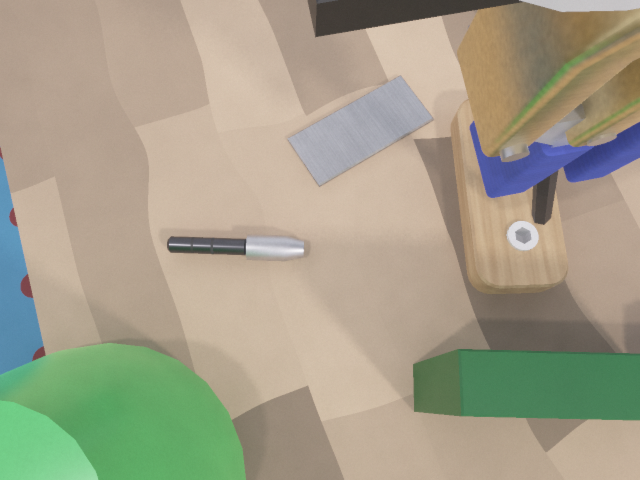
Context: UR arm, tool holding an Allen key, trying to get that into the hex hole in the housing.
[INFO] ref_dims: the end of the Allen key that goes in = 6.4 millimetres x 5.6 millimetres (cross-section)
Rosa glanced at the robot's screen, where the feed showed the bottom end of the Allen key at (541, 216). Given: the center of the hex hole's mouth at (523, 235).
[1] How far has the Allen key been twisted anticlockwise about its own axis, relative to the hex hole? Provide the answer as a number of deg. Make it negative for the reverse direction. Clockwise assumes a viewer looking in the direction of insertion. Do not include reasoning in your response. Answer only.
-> +9
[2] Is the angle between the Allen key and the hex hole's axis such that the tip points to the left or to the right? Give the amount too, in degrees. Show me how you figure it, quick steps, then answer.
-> Tip at (541, 216)
30 mm back along its center line: (544, 186)
If it were straight, that would be at (582, 184)
The difference has a component of 35.7 px to the left
At about 3.34 px/mm, that's 35.7 / 3.34 = 10.7 mm
Its rear end leans asin(10.7 / 30) = 21° that way, so its tip points to the right
Answer: 21° right
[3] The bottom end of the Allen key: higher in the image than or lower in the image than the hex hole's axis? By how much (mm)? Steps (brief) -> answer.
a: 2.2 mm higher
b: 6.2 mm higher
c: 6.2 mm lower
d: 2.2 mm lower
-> Tip at (541, 216), hex hole at (523, 235)
Gap along the axis ≈ 15.1 mm
Pushed straight in, it lands at (524, 229)
Its miss has a component of 5.8 px toward the top of the picture
Scale that way ≈ 2.59 px/mm
Offset = 5.8 / 2.59 = 2.2 mm
Answer: a
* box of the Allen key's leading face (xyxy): [531, 208, 550, 225]
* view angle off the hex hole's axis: 27°
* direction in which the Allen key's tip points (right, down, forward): [0.33, 0.27, 0.90]
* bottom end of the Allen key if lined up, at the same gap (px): (539, 222)
